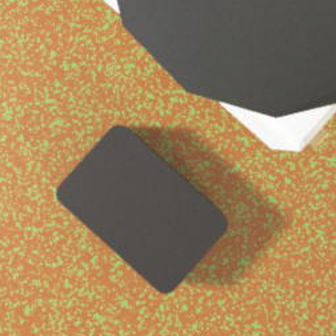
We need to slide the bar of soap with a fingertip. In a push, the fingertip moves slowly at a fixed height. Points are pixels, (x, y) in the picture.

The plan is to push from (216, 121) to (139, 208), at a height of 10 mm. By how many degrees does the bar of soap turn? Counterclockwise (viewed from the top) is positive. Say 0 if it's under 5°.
0
